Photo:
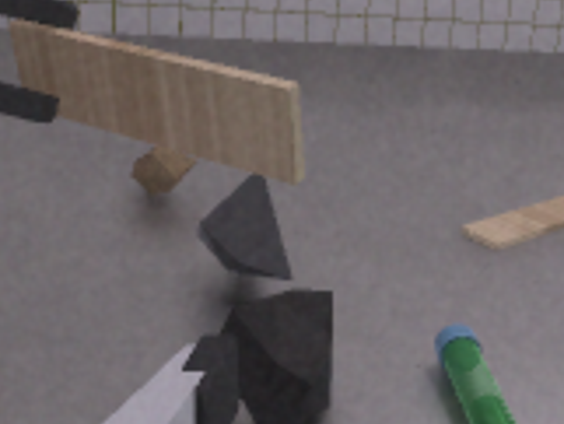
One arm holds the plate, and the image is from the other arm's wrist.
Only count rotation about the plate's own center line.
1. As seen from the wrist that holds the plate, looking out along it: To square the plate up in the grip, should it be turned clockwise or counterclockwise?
counterclockwise
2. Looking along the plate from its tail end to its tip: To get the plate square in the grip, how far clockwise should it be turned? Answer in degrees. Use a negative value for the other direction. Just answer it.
-28
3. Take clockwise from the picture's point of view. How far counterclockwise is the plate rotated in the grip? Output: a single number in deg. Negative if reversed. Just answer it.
+28
